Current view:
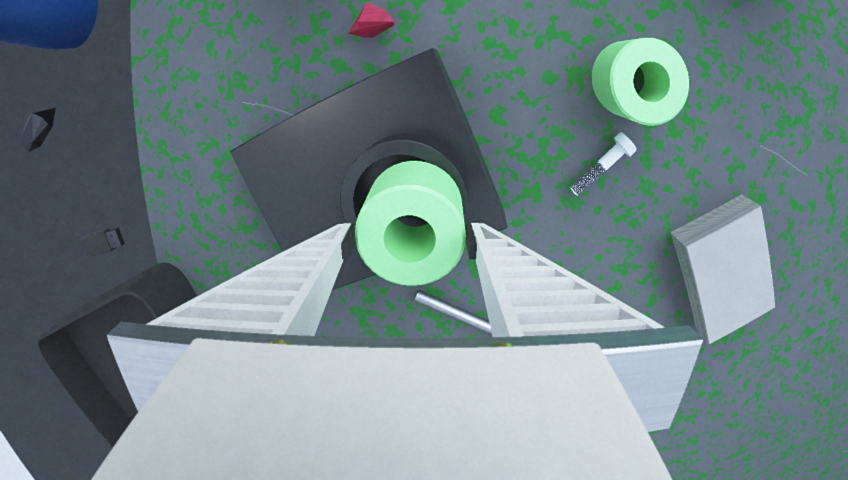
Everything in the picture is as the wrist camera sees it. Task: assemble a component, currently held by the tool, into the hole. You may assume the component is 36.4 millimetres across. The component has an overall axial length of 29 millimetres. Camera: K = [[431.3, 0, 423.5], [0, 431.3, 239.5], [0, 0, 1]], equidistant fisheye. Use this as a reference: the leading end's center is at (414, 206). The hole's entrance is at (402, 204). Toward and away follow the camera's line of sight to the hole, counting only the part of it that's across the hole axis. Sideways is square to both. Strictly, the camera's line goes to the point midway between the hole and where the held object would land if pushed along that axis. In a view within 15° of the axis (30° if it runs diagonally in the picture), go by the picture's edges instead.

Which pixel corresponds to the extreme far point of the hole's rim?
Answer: (383, 246)
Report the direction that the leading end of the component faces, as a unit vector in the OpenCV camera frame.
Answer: [0.04, -0.43, 0.90]
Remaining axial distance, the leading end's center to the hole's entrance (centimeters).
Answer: 0.18 cm
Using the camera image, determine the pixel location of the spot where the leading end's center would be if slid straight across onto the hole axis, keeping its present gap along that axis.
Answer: (401, 205)
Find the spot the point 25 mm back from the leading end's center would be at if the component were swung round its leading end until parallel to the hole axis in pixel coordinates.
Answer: (404, 230)
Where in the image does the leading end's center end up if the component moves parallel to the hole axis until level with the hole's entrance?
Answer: (415, 205)
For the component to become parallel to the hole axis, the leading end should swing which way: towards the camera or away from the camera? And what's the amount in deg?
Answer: Away, 1°
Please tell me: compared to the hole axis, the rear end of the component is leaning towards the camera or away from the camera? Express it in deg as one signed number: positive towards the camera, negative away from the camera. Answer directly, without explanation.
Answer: -1
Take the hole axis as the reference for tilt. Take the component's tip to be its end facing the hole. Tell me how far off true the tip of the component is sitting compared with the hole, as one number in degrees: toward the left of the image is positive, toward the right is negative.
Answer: 5°
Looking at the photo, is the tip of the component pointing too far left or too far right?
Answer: It's pointing too far left.
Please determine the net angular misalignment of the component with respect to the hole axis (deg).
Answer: 5°
